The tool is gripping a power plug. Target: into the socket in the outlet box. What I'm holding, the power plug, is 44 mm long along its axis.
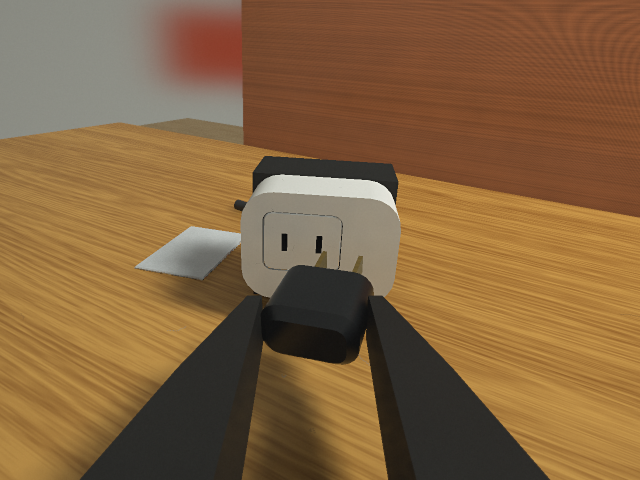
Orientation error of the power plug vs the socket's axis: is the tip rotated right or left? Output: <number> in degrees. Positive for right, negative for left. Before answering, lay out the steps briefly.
Tip at (342, 260)
30 mm back along its center line: (319, 311)
If it were straight, that would be at (341, 306)
The difference has a component of 21.3 px left
At about 3.43 px/mm, that's 21.3 / 3.43 = 6.2 mm
Its tail end leans asin(6.2 / 30) = 12° that way, so its tip points right
=> +12

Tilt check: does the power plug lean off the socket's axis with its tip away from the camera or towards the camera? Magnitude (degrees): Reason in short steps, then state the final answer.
Tip at (342, 260)
30 mm back along its center line: (319, 311)
If it were straight, that would be at (341, 306)
The difference has a component of 8.7 px away from the camera
At about 2.94 px/mm, that's 8.7 / 2.94 = 3.0 mm
Its tail end leans asin(3.0 / 30) = 6° that way, so its tip points towards the camera
=> 6° towards

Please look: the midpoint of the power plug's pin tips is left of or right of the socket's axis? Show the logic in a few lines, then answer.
Tip at (342, 260), socket at (301, 243)
Gap along the axis ≈ 8.2 mm
Pushed straight in, it lands at (343, 250)
Its miss has a component of 42.1 px right
Scale that way ≈ 2.73 px/mm
Offset = 42.1 / 2.73 = 15.4 mm
=> right

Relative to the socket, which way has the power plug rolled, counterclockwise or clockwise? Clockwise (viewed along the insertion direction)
counterclockwise

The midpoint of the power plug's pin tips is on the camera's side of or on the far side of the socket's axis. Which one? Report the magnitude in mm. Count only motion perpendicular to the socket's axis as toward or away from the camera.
0.9 mm to the far side

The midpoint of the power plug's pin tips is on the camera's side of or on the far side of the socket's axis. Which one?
far side

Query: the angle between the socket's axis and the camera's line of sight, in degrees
25

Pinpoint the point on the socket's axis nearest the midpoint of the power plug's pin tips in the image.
(299, 253)
